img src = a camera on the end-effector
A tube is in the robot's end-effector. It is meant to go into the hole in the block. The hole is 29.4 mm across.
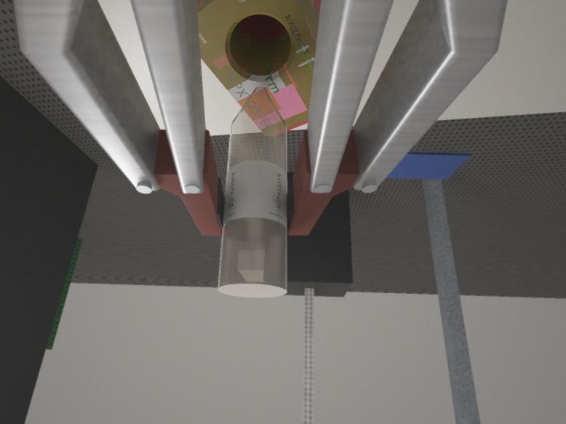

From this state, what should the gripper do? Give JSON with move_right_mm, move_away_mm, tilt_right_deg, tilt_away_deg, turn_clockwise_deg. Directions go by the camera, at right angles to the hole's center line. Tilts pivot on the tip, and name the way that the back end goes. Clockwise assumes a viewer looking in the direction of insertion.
{"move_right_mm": -1.9, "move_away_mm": -20.1, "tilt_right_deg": -2, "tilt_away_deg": 0, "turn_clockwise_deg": 0}
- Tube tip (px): (260, 92)
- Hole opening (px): (259, 51)
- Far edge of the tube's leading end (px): (259, 97)
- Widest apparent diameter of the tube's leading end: 13 px
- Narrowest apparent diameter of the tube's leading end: 11 px
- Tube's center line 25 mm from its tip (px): (258, 129)
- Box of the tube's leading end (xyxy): [253, 86, 266, 97]
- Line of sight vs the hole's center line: 36 degrees
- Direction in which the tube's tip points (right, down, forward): [0.04, -0.95, 0.32]
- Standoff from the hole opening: 0.0032 m
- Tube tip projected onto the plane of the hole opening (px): (260, 87)
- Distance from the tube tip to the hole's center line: 0.0202 m
